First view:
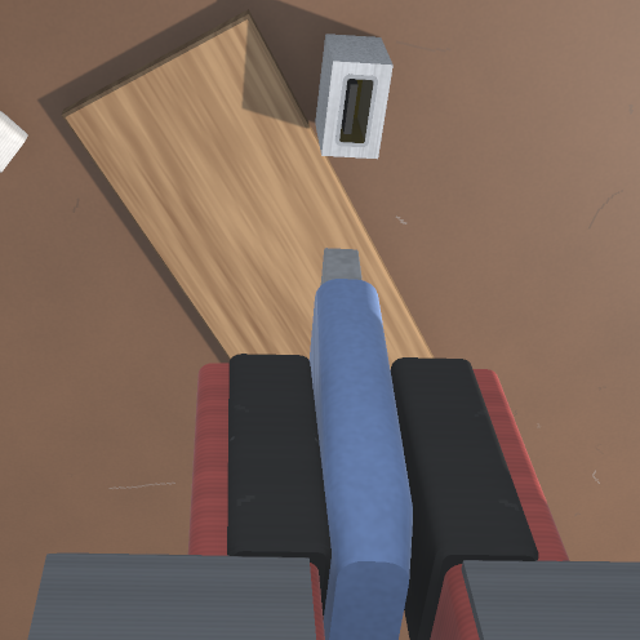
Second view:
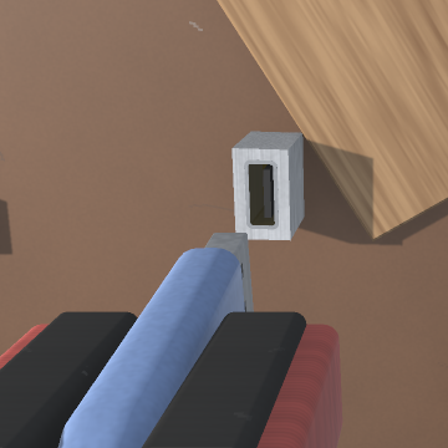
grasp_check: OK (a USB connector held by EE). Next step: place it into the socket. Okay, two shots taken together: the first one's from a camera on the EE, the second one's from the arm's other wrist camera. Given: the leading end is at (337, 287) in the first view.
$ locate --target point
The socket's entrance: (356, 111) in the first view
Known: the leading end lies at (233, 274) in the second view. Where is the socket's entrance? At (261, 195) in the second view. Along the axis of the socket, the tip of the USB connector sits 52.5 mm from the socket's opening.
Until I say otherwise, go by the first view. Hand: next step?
Tilt the USB connector's tail end 2° right and 3° away from the camera, pivoting on its leading end. Move the USB connector 9.0 mm right and 1.5 mm toward the camera. Then push it straight in.
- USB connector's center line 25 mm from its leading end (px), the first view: (347, 403)
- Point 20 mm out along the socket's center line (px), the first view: (370, 158)
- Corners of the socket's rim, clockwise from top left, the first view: (347, 78), (374, 80), (364, 143), (339, 142)
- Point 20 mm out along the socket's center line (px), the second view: (235, 227)
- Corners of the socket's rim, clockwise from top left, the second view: (248, 163), (273, 164), (274, 225), (250, 224)
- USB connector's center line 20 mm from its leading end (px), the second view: (198, 344)
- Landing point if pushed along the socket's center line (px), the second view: (302, 174)
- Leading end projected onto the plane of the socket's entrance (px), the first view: (310, 131)
